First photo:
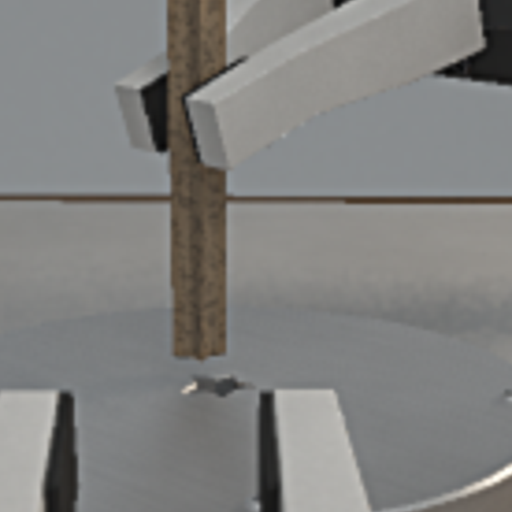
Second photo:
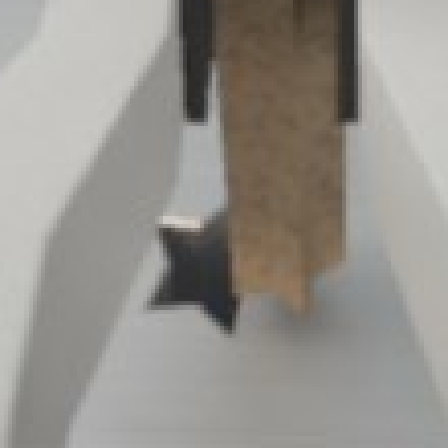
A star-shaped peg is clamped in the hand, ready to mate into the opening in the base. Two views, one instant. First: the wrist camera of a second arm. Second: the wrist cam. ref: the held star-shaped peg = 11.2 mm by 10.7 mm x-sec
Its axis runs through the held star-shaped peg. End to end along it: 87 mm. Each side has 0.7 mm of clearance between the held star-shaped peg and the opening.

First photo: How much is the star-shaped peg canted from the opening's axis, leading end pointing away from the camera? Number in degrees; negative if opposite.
5
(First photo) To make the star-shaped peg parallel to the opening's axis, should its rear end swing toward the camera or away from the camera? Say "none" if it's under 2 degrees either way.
away
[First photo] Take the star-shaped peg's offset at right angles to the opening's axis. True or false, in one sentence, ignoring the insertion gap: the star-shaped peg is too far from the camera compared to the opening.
True, it is too far from the camera.
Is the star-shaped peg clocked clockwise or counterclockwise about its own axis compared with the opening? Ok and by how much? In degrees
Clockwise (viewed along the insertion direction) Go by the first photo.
0 degrees
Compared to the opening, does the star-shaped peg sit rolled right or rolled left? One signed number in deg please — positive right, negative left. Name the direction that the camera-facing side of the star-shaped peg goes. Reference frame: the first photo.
0
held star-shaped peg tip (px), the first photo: (198, 354)
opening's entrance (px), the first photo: (217, 384)
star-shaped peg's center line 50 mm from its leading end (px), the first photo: (196, 114)
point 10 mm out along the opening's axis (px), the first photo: (217, 336)
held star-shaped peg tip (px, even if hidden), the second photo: (285, 263)
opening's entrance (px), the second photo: (211, 264)
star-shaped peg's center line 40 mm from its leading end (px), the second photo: (274, 35)
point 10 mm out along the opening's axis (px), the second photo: (212, 220)
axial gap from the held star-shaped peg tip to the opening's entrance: 4.5 mm
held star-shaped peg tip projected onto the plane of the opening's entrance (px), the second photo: (284, 282)
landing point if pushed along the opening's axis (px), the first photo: (198, 375)
